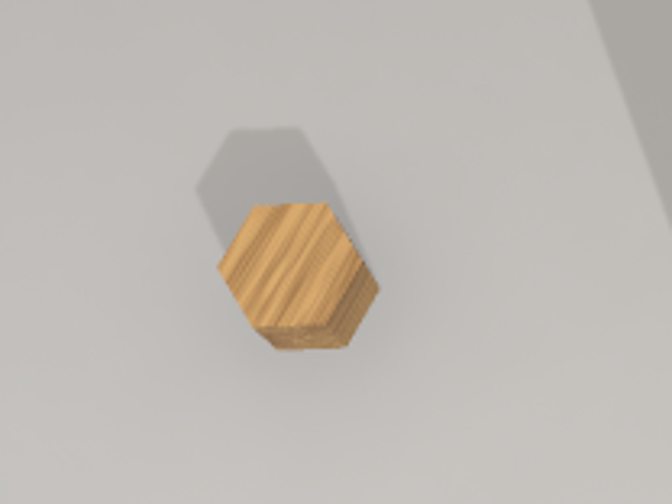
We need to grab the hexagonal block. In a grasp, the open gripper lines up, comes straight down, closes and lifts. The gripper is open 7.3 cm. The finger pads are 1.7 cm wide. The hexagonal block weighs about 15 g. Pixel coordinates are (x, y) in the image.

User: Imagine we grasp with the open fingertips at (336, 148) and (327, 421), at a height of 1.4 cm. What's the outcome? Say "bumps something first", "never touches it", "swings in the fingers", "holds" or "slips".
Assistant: holds
